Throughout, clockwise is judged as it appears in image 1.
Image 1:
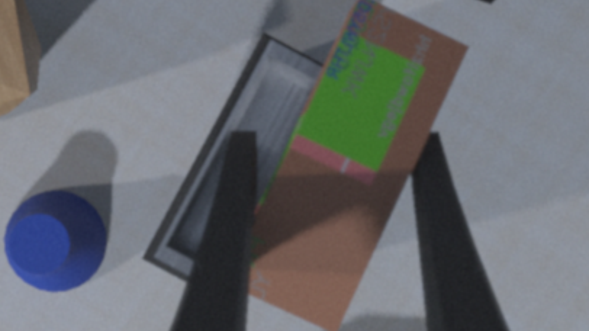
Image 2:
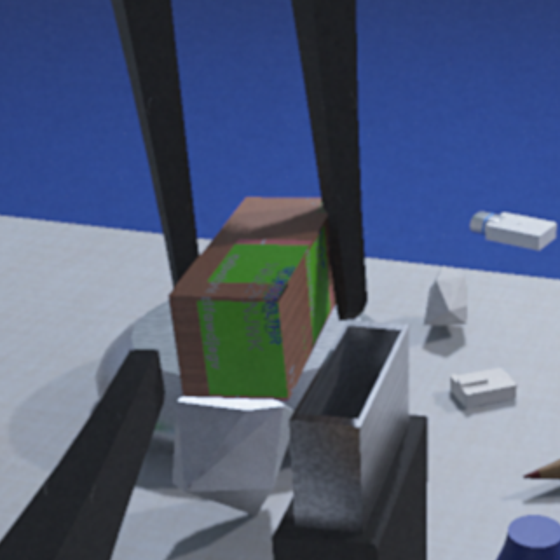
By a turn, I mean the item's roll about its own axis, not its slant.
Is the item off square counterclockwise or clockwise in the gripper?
clockwise
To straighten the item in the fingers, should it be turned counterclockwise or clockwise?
counterclockwise
